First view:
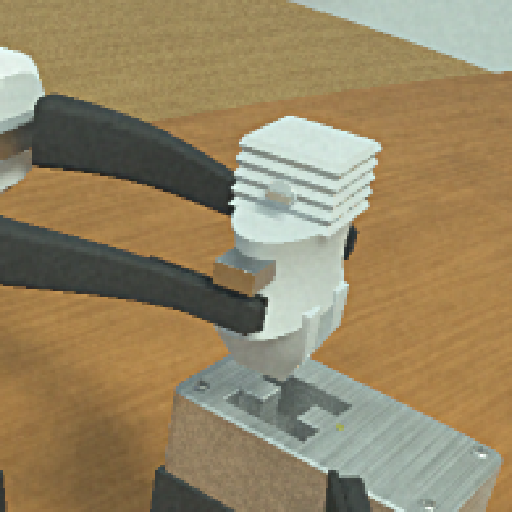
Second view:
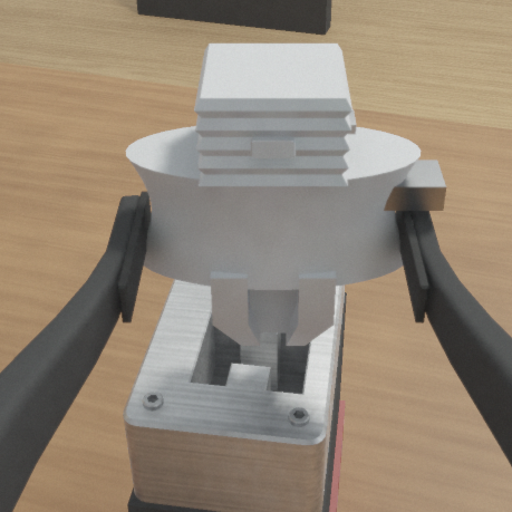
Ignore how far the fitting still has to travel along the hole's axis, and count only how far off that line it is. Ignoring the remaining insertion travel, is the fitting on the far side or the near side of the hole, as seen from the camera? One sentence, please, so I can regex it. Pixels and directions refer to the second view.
It is on the near side.
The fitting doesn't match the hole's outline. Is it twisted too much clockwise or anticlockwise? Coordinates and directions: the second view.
anticlockwise
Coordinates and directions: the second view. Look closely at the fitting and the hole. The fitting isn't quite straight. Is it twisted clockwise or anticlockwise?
anticlockwise
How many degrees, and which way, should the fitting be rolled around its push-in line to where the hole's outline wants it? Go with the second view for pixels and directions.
8.1° clockwise.
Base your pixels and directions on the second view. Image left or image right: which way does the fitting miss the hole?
Image right
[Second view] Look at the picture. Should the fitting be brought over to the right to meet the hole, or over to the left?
left
